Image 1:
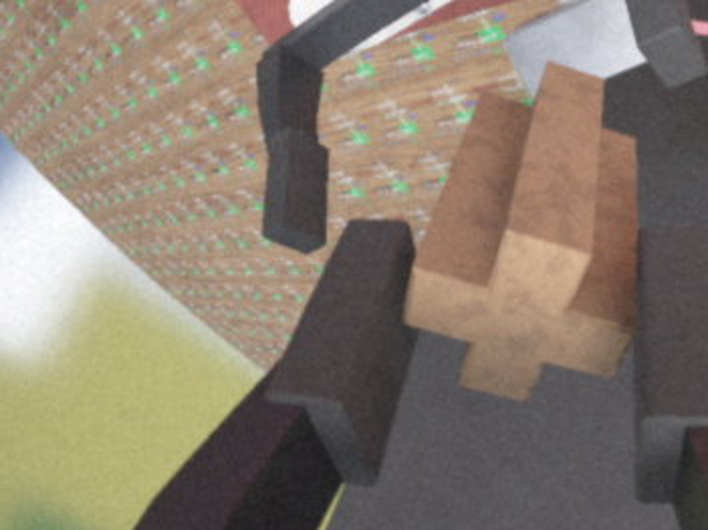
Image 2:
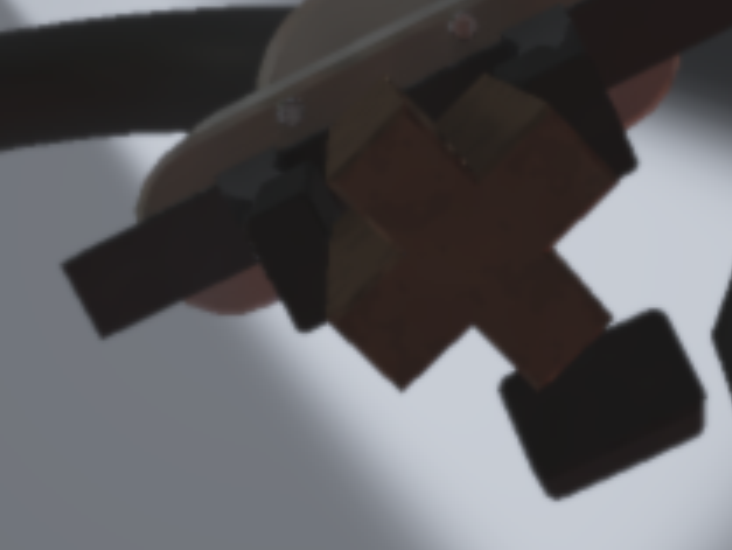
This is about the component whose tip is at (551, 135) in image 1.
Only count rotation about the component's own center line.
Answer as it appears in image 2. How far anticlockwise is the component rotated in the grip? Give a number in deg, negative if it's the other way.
19
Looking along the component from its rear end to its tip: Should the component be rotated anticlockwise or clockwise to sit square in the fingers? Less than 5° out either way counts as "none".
anticlockwise
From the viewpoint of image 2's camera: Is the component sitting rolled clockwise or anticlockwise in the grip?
anticlockwise
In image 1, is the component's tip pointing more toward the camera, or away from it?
away
